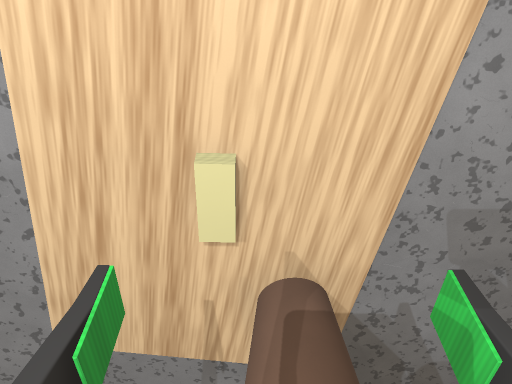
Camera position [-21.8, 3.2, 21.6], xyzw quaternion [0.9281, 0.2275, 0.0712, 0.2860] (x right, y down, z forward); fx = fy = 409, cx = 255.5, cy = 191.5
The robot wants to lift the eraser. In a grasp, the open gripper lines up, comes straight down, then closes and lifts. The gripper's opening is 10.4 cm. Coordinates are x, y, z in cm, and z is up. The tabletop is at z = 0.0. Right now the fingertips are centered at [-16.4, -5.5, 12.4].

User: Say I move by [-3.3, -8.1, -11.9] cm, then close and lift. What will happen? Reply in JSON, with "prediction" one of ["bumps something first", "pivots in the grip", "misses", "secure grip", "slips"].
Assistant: {"prediction": "secure grip"}
